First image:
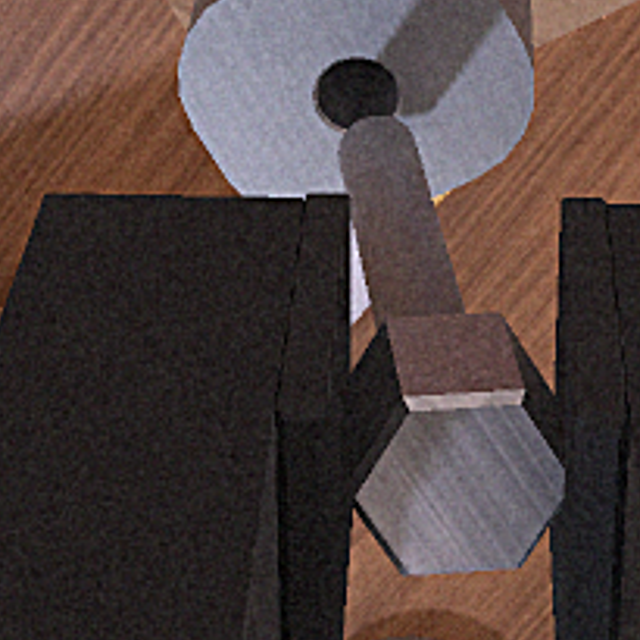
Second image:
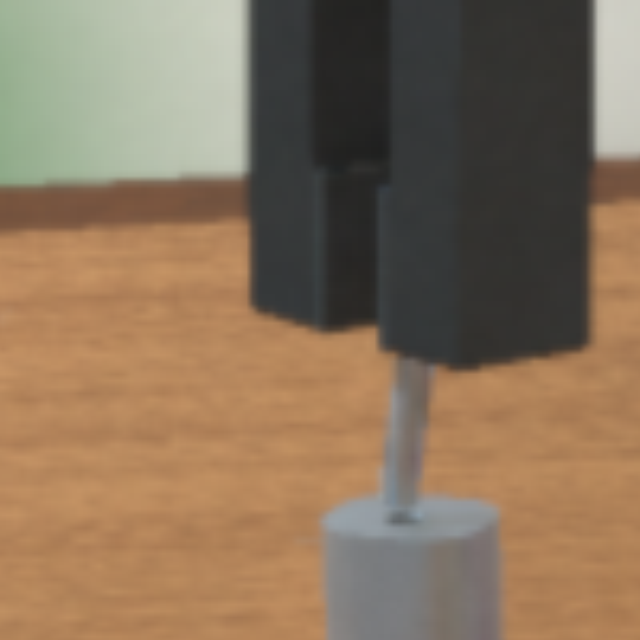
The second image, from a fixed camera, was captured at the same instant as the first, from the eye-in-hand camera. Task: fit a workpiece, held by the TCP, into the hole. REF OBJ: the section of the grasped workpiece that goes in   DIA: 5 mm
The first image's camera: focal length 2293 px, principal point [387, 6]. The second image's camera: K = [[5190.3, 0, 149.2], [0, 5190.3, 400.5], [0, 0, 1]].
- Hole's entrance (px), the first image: [357, 96]
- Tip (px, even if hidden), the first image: [376, 148]
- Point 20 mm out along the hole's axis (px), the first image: [341, 267]
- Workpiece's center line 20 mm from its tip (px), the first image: [416, 305]
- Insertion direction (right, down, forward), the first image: [0.04, -0.44, 0.90]
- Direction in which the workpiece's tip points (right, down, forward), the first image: [-0.12, -0.38, 0.92]
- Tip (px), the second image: [398, 502]
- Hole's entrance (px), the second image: [406, 518]
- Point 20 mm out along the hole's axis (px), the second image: [400, 367]
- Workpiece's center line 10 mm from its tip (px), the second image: [406, 429]
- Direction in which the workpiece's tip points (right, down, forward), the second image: [-0.10, 0.94, 0.34]
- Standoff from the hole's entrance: 0.0028 m
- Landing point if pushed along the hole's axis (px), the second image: [398, 523]
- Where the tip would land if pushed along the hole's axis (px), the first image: [378, 127]
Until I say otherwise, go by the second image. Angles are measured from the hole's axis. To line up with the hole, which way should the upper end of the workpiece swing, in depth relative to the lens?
Away from the lens
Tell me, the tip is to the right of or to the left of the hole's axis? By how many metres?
0.0009 m left
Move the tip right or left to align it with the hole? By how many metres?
0.0009 m right
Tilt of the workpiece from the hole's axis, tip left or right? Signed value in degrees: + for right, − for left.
-8
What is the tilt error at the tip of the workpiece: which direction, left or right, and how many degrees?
Left, 8°
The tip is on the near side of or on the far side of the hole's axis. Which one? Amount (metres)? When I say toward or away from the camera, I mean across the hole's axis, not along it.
0.0024 m to the near side
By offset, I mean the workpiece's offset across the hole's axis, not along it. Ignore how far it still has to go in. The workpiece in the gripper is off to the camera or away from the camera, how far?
To the camera, 2.4 mm.
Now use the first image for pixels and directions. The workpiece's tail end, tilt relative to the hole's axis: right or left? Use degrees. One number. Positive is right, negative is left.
8
